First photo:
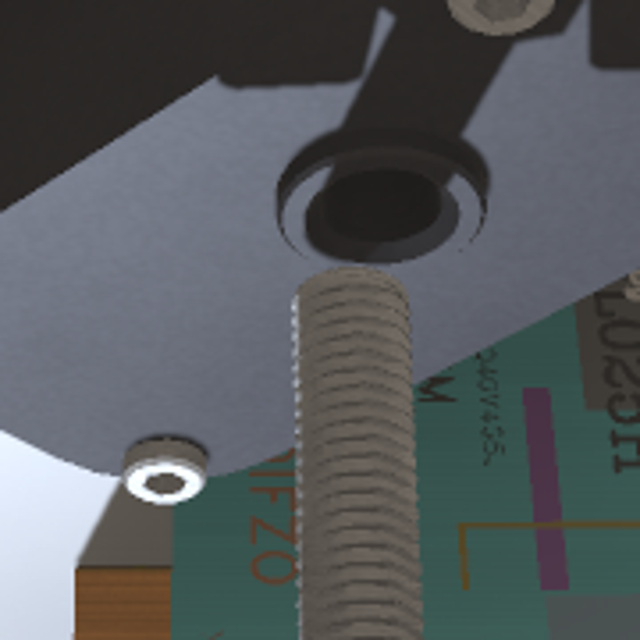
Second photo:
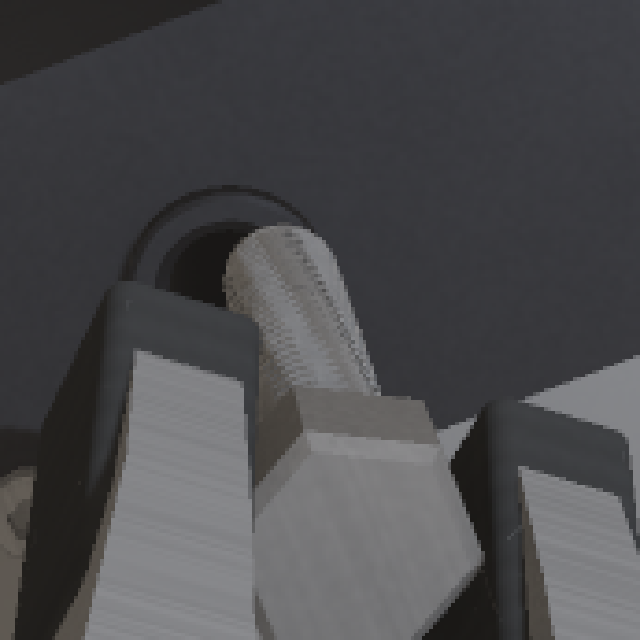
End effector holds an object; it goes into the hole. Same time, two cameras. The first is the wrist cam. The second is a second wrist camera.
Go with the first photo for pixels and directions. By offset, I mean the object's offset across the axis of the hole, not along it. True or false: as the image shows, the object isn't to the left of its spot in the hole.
False
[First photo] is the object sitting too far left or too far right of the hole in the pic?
too far left
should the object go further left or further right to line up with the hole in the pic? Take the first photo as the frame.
further right
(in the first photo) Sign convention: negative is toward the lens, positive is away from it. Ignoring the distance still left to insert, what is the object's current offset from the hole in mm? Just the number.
3.4
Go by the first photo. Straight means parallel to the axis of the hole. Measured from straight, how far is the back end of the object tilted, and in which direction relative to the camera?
2°, away from the camera
